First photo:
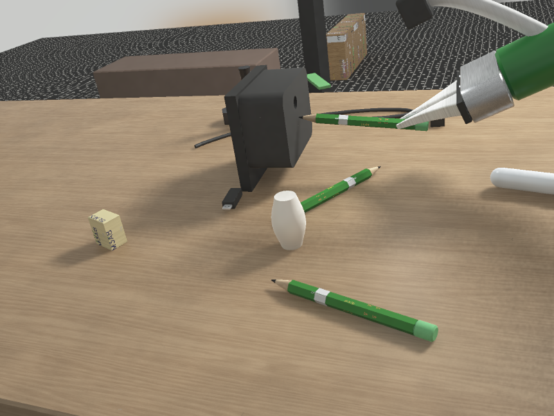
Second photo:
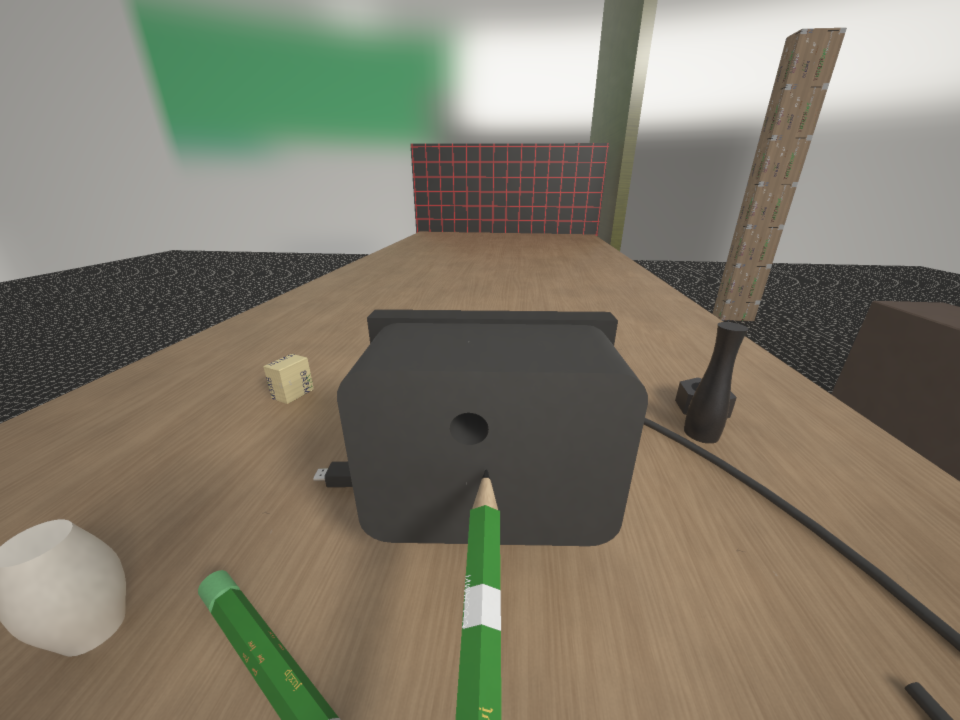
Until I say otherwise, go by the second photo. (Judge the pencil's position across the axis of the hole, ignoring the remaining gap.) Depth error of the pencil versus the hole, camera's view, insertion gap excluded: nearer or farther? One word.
farther
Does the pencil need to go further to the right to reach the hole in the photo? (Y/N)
N
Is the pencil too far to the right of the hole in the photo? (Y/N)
Y
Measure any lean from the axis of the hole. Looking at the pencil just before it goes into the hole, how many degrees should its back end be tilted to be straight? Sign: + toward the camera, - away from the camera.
+6°
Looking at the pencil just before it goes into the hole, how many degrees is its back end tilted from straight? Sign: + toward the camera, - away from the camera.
-6°
